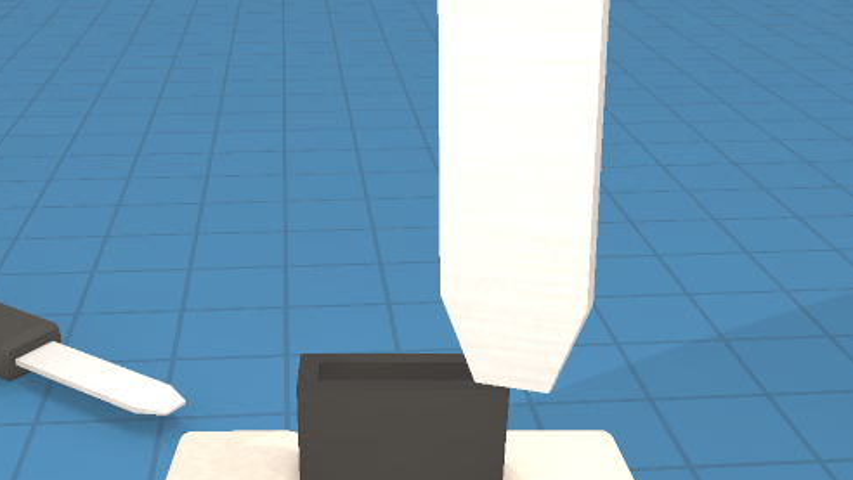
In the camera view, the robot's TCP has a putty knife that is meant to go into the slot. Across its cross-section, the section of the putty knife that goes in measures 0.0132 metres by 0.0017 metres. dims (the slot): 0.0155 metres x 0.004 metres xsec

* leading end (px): (512, 386)
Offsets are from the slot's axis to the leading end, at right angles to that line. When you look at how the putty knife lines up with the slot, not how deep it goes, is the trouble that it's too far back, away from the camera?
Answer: No
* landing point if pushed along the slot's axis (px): (512, 396)
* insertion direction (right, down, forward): [-0.01, 0.87, 0.49]
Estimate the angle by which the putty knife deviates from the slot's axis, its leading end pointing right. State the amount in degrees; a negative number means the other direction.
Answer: +3
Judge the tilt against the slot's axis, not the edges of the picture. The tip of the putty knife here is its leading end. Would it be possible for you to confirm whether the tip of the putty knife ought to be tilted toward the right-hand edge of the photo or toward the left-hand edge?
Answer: It ought to be tilted toward the left-hand edge.
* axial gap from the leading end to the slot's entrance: 1 mm
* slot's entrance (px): (402, 371)
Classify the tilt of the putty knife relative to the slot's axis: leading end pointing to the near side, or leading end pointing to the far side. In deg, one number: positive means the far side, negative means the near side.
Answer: -6
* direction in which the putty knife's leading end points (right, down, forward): [0.03, 0.92, 0.40]
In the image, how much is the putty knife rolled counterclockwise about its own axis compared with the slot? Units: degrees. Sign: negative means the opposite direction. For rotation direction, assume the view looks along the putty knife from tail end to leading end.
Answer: -28
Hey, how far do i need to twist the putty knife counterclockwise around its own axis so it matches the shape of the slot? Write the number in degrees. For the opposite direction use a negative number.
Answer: +28
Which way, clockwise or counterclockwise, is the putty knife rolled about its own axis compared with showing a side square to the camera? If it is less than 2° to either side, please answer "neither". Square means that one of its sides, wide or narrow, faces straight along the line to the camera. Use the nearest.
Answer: clockwise
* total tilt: 6°
